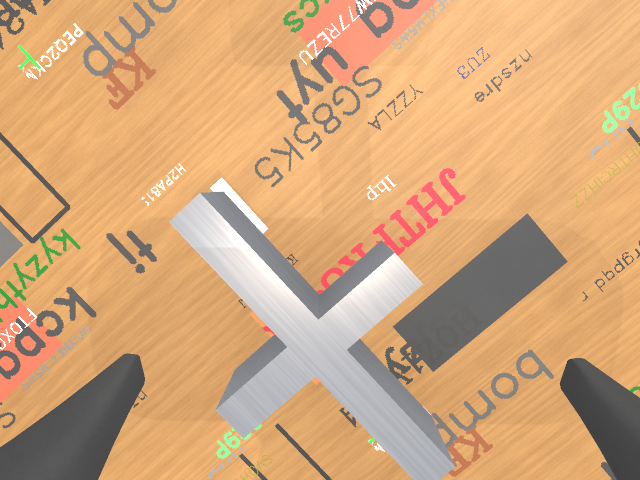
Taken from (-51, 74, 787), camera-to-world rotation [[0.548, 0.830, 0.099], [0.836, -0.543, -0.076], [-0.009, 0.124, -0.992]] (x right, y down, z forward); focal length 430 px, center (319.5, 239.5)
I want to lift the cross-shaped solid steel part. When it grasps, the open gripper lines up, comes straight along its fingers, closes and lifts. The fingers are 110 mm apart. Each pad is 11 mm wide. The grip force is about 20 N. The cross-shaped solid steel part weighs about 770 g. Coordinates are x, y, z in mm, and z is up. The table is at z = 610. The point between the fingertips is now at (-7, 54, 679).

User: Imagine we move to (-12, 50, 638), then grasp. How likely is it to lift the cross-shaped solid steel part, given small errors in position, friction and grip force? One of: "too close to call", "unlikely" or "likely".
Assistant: likely

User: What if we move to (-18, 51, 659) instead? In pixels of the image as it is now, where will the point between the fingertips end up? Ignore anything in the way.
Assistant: (318, 317)

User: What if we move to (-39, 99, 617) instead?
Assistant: (395, 176)

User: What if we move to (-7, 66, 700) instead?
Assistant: (406, 382)

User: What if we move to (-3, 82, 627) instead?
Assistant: (410, 281)
